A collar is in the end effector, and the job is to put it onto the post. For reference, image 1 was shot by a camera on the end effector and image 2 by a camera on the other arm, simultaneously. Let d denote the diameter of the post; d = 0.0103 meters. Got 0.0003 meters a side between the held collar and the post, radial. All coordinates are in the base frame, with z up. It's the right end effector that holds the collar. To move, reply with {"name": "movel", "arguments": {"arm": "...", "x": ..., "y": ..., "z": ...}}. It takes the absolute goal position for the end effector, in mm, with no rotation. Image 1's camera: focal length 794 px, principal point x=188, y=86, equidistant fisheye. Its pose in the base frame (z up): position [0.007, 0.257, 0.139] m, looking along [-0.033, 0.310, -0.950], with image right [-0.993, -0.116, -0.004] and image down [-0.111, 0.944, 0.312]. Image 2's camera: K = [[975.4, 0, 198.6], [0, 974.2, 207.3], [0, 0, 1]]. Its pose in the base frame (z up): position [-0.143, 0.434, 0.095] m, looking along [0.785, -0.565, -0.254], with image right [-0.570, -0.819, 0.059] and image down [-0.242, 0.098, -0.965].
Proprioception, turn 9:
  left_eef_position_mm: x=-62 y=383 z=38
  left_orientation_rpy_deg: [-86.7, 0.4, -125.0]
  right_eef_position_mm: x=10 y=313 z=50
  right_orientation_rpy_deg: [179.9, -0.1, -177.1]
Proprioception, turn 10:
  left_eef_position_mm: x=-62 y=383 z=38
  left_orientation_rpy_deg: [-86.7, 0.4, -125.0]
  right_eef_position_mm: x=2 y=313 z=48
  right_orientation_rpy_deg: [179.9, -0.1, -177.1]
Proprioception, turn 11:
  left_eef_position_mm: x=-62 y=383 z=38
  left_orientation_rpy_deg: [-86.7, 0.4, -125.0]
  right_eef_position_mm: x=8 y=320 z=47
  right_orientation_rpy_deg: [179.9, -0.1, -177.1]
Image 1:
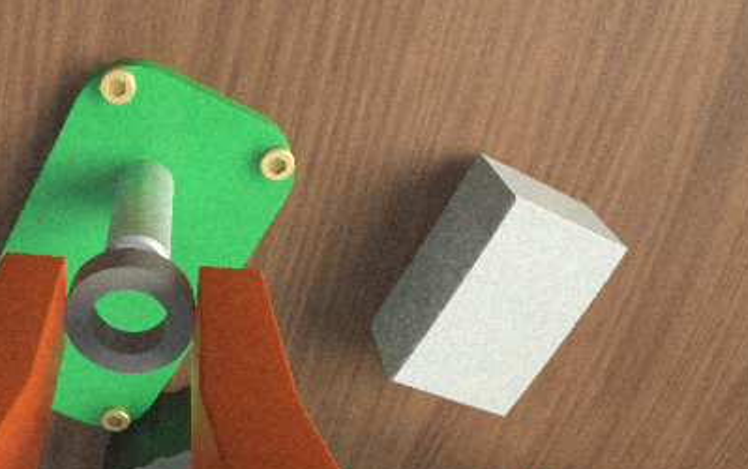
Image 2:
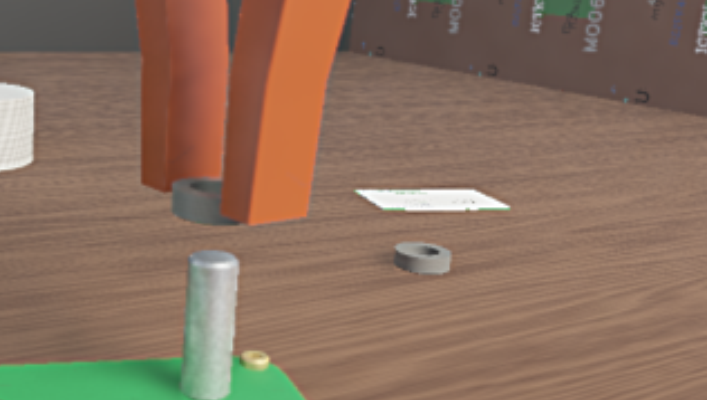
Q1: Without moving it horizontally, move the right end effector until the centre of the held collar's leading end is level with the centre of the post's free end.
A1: {"name": "movel", "arguments": {"arm": "right", "x": 8, "y": 320, "z": 38}}
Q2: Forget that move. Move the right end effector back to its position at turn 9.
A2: {"name": "movel", "arguments": {"arm": "right", "x": 10, "y": 313, "z": 50}}
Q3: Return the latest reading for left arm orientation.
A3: [-86.7, 0.4, -125.0]
